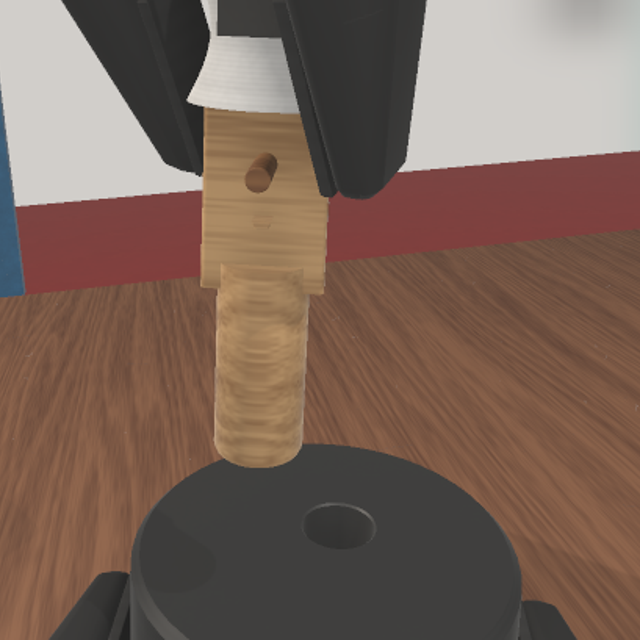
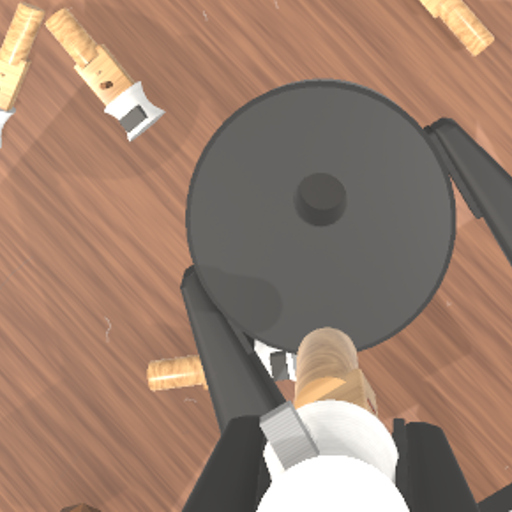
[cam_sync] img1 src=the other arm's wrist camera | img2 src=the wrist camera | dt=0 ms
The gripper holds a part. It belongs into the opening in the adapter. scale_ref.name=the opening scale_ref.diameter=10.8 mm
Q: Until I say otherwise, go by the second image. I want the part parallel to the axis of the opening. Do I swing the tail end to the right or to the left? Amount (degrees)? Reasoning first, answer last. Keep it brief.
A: Tip at (327, 357)
30 mm back along its center line: (329, 432)
If it were straight, that would be at (322, 428)
The difference has a component of 6.5 px to the right
At about 7.02 px/mm, that's 6.5 / 7.02 = 0.9 mm
Its tail end leans asin(0.9 / 30) = 2° that way, so its tip points to the left
So: Left, 2°
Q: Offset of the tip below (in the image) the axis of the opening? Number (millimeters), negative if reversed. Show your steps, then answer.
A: Tip at (327, 357), opening at (320, 199)
Gap along the axis ≈ 24.2 mm
Pushed straight in, it lands at (329, 317)
Its miss has a component of 117.4 px toward the bottom of the picture
Scale that way ≈ 5.0 px/mm
Offset = 117.4 / 5.0 = 23.5 mm
So: +23.5
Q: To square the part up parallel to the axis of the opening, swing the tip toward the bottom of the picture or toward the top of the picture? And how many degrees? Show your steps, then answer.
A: Tip at (327, 357)
30 mm back along its center line: (329, 432)
If it were straight, that would be at (322, 428)
The difference has a component of 4.4 px toward the bottom of the picture
At about 7.3 px/mm, that's 4.4 / 7.3 = 0.6 mm
Its tail end leans asin(0.6 / 30) = 1° that way, so its tip points toward the top of the picture
So: Down, 1°
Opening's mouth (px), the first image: (338, 524)
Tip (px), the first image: (258, 444)
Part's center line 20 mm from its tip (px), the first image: (263, 286)
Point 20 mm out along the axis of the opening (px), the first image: (343, 401)
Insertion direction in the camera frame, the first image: [-0.02, 0.99, 0.17]
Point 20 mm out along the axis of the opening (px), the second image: (318, 217)
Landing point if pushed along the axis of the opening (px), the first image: (254, 622)
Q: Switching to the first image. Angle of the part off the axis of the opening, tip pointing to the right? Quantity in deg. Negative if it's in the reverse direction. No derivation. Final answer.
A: -1
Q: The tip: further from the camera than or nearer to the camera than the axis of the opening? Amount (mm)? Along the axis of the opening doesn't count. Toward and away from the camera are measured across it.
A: Nearer, 20.8 mm
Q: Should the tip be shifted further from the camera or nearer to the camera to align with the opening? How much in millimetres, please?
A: Further, 20.8 mm
